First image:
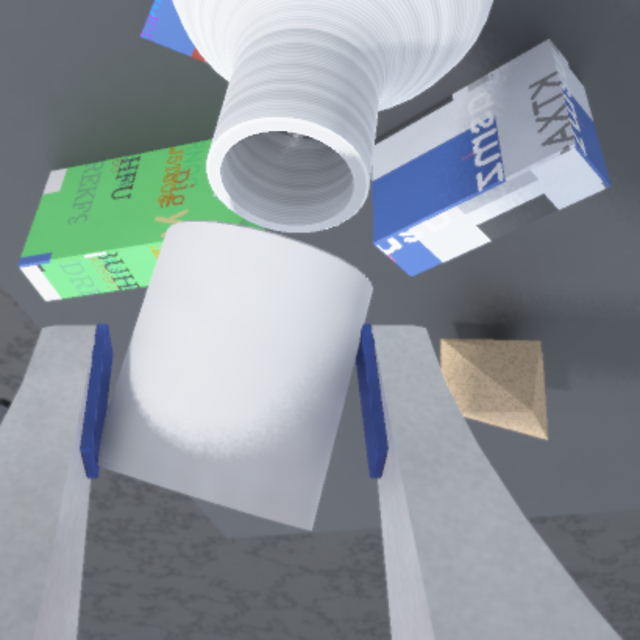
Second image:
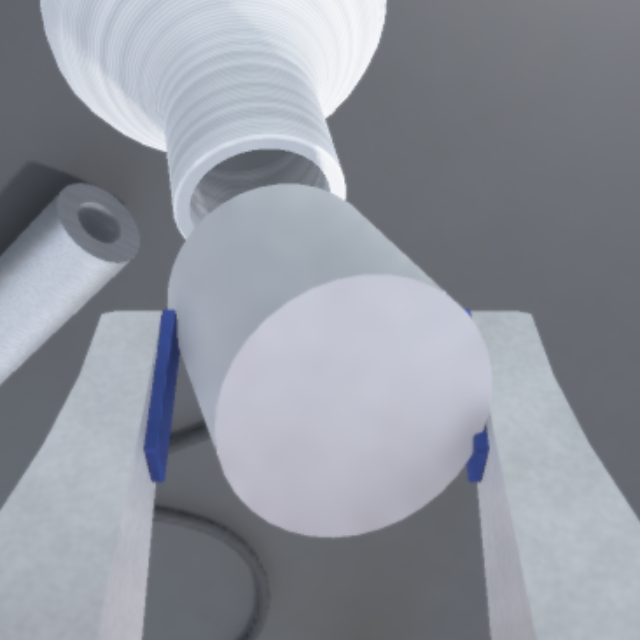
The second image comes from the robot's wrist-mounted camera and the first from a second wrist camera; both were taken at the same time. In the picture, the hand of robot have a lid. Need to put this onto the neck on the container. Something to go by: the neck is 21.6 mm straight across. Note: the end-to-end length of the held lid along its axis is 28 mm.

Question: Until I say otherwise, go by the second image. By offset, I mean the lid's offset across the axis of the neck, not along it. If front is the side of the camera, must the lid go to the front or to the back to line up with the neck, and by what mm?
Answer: To the front, 0.7 mm.
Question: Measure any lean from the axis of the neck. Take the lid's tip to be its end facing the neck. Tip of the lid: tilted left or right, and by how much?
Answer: Left by 9°
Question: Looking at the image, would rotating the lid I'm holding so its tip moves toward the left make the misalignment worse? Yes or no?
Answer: Yes
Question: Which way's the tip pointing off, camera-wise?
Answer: Away from the camera.
